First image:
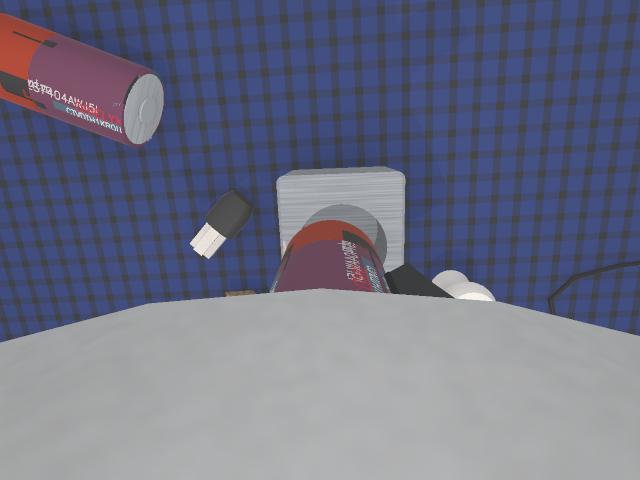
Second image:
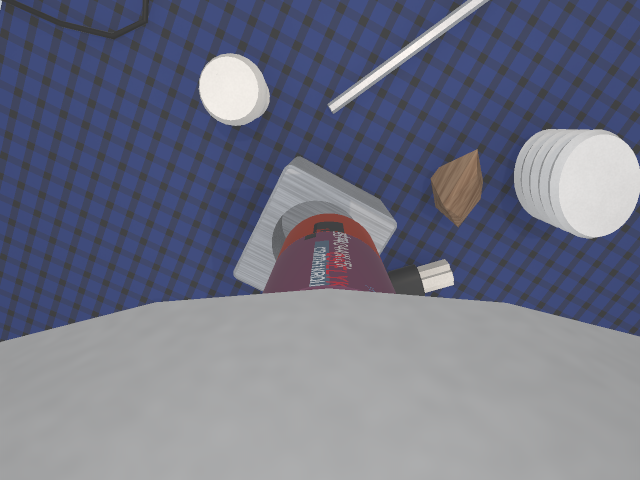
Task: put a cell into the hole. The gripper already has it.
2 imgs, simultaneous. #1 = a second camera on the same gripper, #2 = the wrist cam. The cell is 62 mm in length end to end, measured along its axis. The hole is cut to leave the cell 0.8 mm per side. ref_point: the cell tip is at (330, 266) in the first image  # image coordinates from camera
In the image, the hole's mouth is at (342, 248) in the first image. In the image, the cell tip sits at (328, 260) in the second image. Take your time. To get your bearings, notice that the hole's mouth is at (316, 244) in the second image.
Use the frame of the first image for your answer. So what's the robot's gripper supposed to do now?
Shift the cell 4.3 mm right and 1.9 mm to the near side. Then slide it straight in.
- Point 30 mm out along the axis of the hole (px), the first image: (344, 275)
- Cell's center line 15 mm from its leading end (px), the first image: (330, 283)
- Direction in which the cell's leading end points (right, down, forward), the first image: [0.02, -0.27, 0.96]
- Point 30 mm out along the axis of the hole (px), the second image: (313, 275)
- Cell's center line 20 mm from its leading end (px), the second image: (328, 282)
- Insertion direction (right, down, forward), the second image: [0.02, -0.30, 0.95]
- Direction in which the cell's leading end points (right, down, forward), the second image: [0.02, -0.27, 0.96]
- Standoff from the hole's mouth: 15.4 mm
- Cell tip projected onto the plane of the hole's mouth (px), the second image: (328, 245)
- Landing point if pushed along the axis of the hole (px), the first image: (330, 253)
